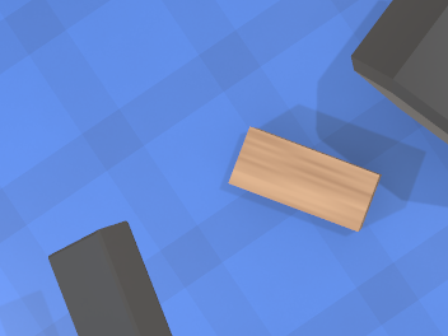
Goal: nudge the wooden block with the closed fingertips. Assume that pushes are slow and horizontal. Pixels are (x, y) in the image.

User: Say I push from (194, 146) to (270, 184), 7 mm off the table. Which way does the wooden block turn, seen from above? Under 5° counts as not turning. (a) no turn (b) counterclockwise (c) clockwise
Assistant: b
